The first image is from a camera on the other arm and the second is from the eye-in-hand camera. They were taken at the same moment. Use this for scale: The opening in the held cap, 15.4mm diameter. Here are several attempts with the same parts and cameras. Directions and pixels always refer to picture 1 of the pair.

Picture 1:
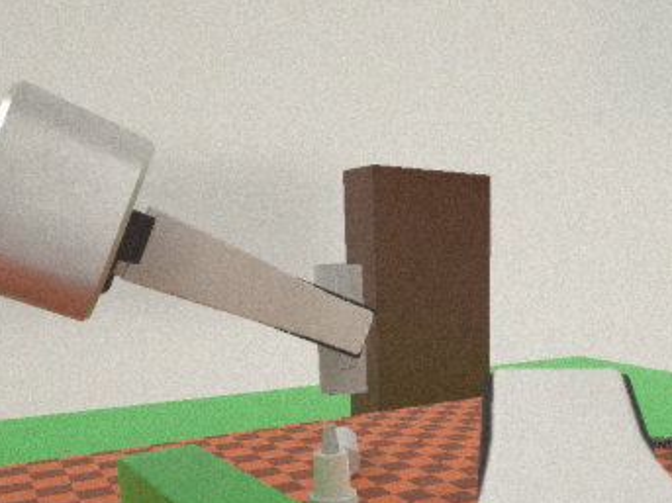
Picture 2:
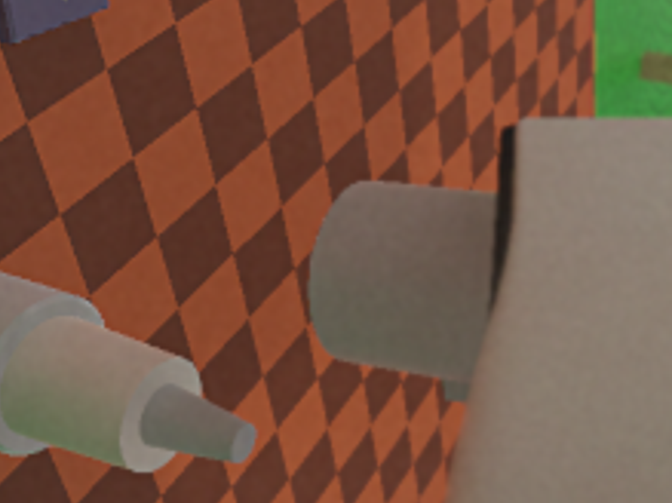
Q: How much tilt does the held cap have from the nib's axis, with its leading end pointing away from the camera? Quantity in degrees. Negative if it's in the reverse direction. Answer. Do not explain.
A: -7.0
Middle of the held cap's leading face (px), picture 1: (343, 392)
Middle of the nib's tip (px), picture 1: (329, 424)
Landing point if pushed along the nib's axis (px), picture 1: (344, 412)
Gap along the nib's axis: 8.3 mm

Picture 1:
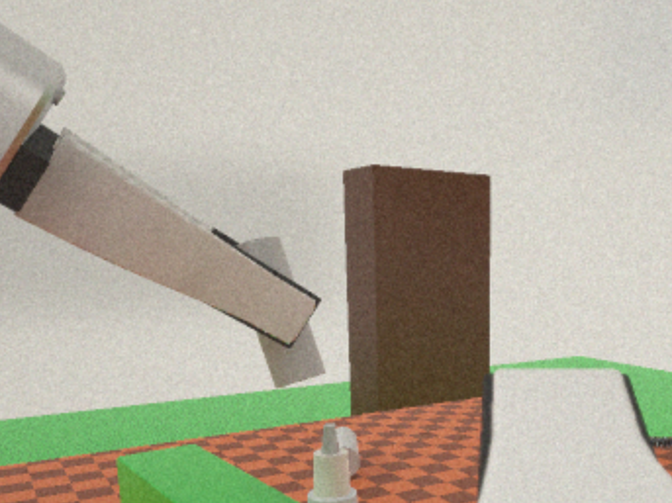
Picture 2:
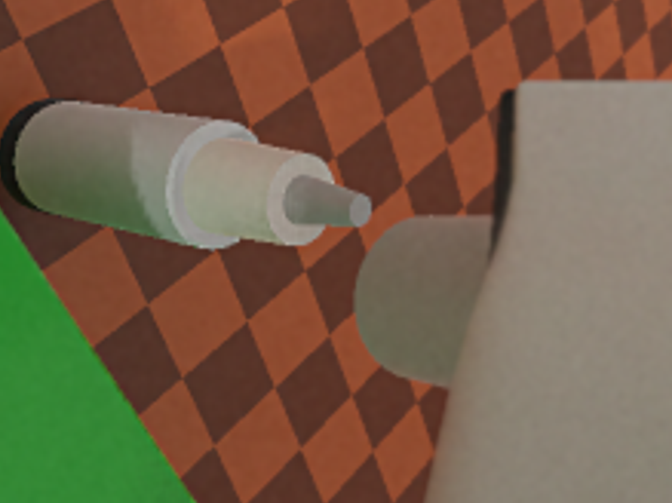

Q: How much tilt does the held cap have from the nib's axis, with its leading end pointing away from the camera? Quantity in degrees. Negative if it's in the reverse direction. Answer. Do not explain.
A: -10.2
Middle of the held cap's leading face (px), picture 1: (301, 380)
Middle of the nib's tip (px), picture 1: (329, 424)
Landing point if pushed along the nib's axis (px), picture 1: (303, 430)
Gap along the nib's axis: 18.5 mm

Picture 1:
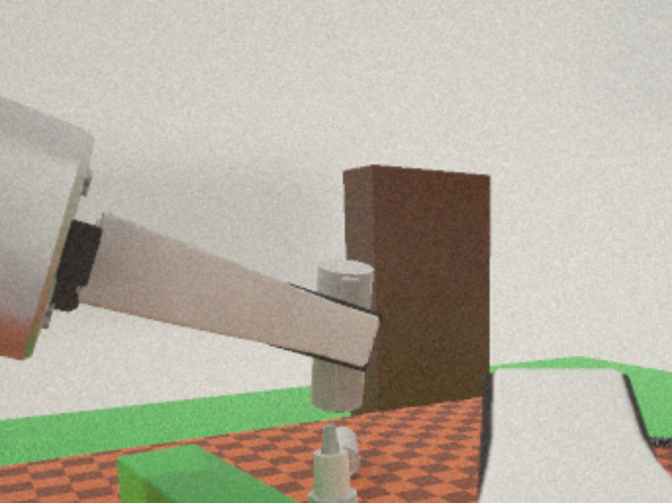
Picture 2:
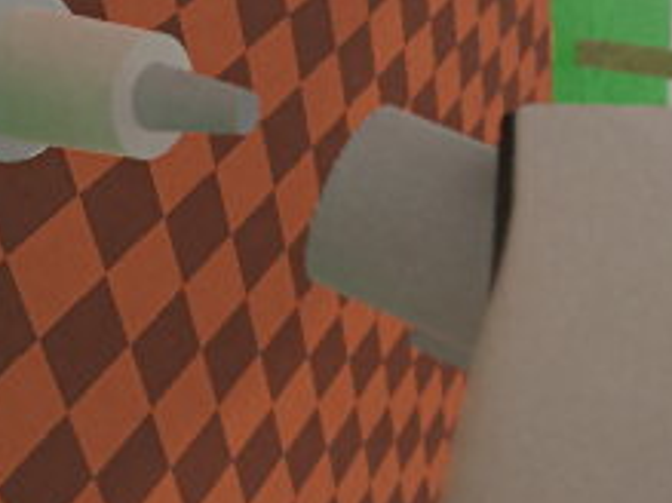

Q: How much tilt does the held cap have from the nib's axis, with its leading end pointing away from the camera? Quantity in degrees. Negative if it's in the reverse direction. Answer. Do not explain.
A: 13.8
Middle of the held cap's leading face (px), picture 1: (336, 401)
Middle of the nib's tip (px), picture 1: (329, 424)
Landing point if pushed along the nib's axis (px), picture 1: (337, 428)
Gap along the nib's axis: 10.4 mm
